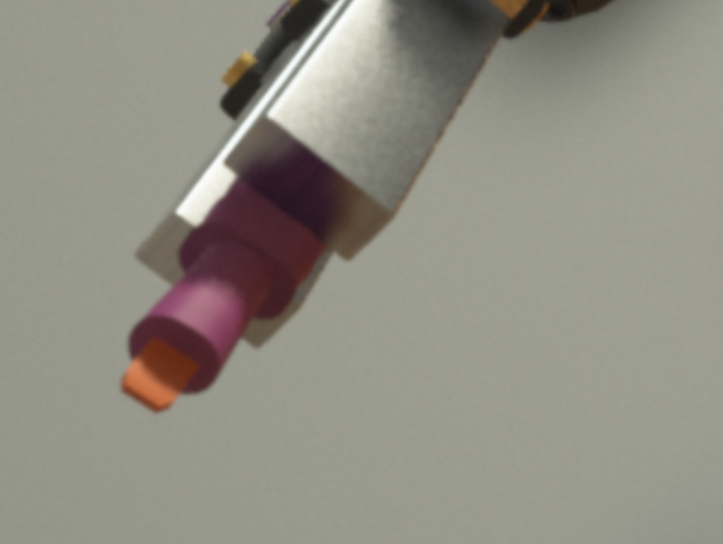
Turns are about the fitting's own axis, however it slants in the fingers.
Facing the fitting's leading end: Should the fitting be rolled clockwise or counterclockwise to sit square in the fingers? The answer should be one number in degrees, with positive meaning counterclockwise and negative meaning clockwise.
-8
